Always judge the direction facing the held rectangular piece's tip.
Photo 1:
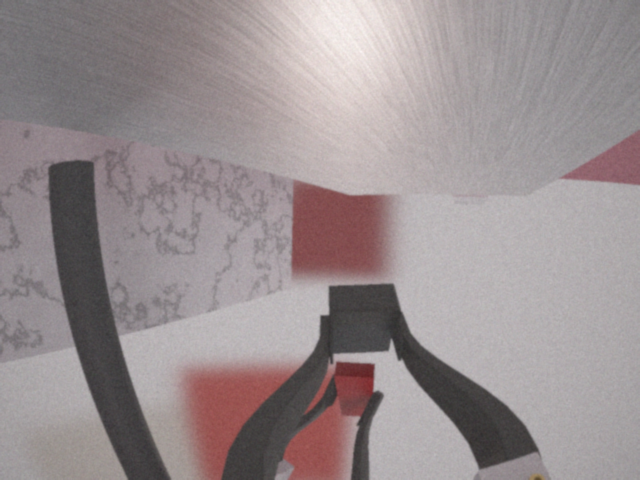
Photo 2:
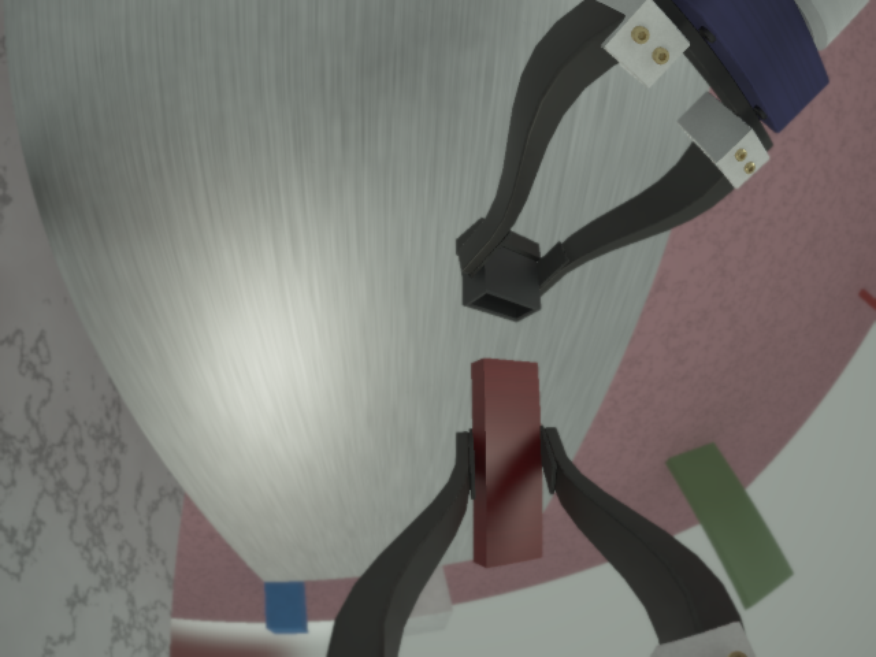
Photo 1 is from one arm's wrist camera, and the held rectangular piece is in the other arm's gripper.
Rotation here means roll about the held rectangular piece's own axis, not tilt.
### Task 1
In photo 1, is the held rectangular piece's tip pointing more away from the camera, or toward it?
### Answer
Toward
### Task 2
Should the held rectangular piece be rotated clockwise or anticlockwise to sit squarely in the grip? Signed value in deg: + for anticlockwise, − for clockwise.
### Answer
-27
